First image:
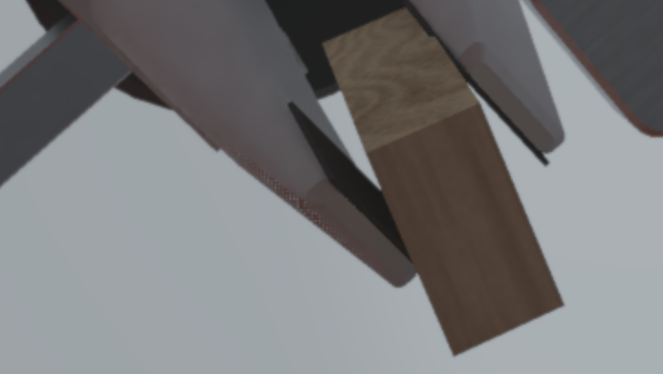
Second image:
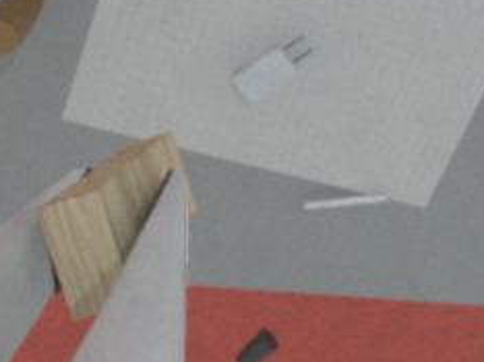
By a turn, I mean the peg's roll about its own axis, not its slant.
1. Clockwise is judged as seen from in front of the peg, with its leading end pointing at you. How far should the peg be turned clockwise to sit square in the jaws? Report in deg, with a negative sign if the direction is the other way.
-19
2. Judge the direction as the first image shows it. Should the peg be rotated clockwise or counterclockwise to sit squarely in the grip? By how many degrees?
counterclockwise, 19 degrees
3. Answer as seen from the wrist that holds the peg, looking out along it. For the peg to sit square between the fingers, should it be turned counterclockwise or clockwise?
clockwise
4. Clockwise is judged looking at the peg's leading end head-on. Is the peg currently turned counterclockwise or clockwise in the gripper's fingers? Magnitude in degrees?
clockwise, 19 degrees
